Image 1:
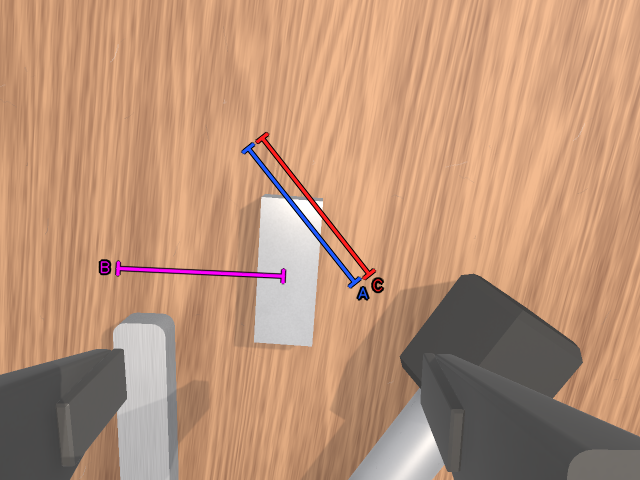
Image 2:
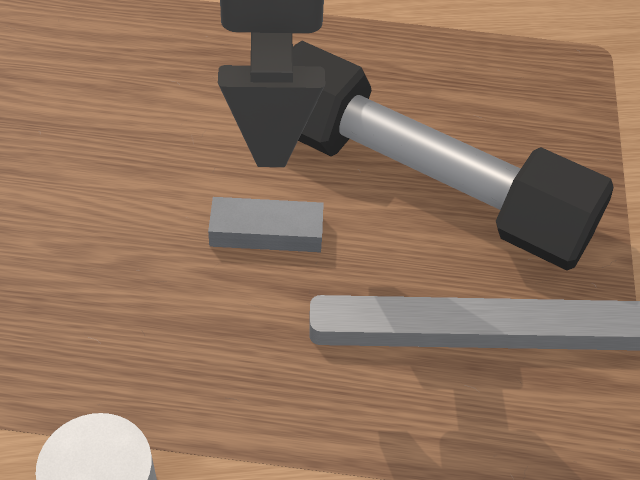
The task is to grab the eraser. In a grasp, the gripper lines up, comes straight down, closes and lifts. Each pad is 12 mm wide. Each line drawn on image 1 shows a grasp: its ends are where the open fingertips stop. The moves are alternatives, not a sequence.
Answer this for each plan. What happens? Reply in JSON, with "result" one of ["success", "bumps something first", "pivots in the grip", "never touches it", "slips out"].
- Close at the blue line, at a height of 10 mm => {"result": "slips out"}
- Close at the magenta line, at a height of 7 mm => {"result": "bumps something first"}
